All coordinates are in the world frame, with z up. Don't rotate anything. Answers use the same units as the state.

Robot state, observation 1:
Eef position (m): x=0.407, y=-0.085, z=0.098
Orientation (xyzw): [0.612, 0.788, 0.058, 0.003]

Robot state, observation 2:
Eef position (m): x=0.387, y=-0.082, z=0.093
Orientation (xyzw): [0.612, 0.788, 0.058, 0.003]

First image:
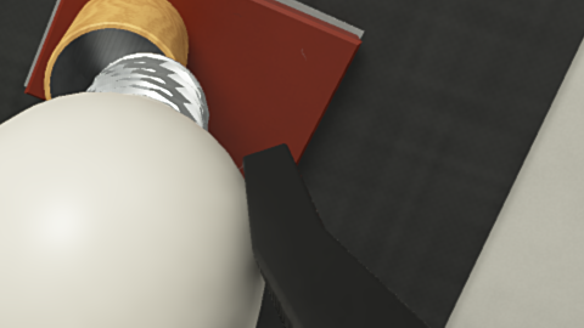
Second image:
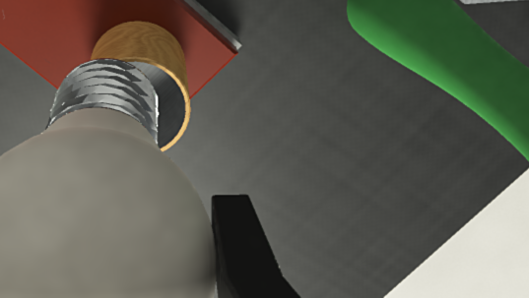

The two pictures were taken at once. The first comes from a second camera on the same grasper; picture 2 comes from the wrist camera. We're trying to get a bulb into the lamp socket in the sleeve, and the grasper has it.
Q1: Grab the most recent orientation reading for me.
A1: [0.612, 0.788, 0.058, 0.003]
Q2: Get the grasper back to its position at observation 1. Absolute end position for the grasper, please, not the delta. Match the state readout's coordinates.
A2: x=0.407, y=-0.085, z=0.098
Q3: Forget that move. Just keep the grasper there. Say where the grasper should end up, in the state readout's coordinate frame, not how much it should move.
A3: x=0.387, y=-0.082, z=0.093
